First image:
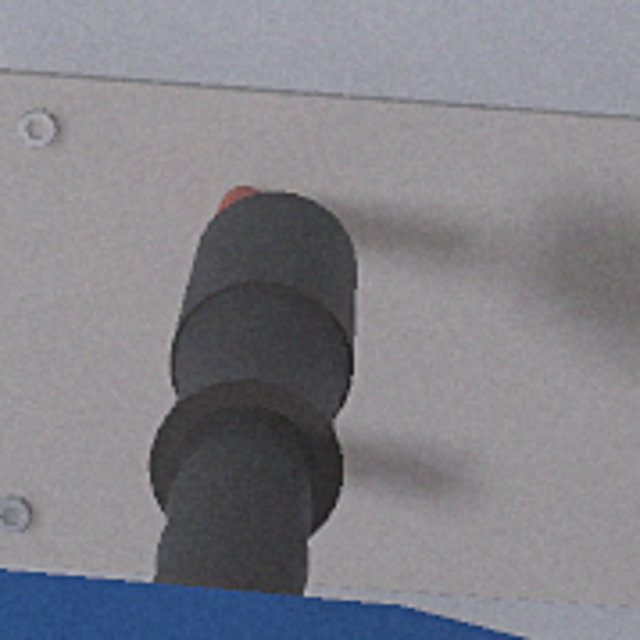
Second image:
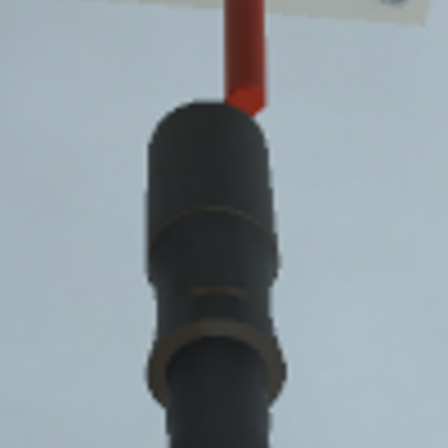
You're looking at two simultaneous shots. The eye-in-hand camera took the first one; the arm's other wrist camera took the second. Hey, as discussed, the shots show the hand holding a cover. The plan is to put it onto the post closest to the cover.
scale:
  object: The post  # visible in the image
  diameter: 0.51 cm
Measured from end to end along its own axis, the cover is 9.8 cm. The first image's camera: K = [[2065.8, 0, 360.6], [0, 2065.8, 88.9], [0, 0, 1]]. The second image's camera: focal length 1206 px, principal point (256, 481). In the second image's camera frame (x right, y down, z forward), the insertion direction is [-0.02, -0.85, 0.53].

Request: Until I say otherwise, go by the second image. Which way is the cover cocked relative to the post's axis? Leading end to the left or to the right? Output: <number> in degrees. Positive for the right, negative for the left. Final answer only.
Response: -2

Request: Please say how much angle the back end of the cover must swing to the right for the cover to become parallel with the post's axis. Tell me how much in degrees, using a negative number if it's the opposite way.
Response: -2

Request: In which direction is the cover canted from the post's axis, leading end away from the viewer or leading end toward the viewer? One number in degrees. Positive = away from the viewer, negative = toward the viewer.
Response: +12

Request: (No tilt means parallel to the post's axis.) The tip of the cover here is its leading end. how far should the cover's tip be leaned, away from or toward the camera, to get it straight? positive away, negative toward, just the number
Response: -12°
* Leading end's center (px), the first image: (276, 267)
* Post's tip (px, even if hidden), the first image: (228, 255)
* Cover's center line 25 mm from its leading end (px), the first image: (258, 387)
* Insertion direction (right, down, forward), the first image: [-0.01, -0.07, 1.00]
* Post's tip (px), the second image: (246, 103)
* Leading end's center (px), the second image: (208, 154)
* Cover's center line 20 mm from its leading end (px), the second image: (212, 256)
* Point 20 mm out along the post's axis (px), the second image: (248, 226)
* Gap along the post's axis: 0.0084 m
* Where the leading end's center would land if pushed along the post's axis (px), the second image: (208, 104)
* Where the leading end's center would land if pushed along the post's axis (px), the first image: (278, 253)

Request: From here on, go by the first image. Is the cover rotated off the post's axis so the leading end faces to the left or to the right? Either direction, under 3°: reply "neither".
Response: neither

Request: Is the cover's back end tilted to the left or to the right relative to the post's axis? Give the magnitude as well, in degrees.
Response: 1° left

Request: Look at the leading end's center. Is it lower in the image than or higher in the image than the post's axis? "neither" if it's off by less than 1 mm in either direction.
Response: neither
